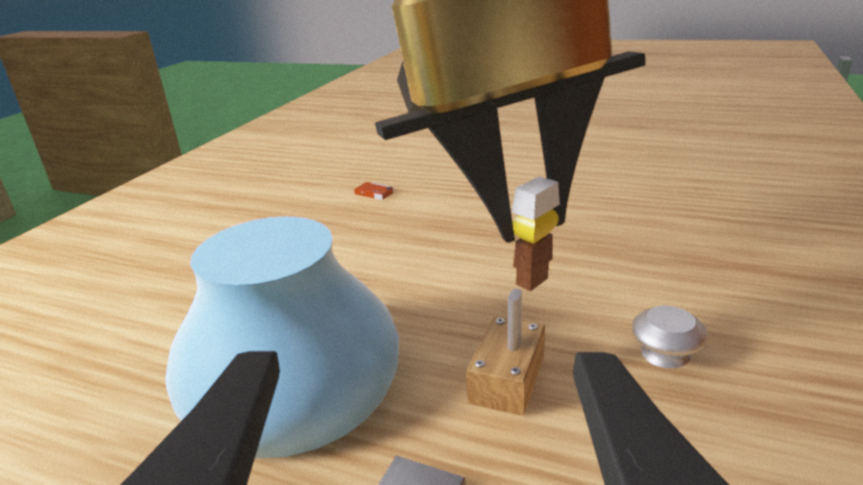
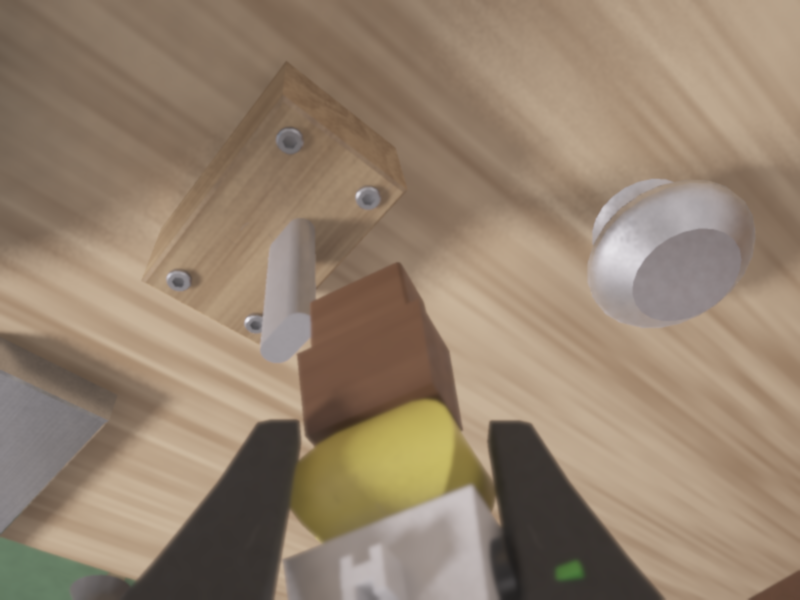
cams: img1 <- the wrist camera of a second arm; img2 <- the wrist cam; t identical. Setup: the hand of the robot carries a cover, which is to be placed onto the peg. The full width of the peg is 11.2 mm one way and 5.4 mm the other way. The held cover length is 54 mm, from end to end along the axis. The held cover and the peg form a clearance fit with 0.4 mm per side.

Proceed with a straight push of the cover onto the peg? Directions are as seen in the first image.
No. Roll the cover 23° counterclockwise, as seen from its back end. Move the cover 8.3 mm left and 11.5 mm closer to the camera. Then guide it straight on.
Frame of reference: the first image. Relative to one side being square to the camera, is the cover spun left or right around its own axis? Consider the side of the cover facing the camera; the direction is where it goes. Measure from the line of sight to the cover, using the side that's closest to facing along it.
Left
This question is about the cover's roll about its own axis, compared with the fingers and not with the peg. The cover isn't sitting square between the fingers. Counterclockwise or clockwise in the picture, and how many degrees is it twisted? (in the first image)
Counterclockwise, 26°
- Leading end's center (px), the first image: (532, 281)
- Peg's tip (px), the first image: (515, 294)
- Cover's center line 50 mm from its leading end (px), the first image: (536, 193)
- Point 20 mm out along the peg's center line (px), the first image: (515, 259)
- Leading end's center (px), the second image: (367, 302)
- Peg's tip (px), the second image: (288, 338)
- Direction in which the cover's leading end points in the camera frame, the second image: [-0.12, -0.61, 0.79]
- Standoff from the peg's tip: 0.4 mm
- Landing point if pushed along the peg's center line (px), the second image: (367, 301)
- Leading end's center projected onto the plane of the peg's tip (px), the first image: (532, 282)
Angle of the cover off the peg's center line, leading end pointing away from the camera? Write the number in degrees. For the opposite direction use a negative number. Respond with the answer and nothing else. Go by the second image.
-2
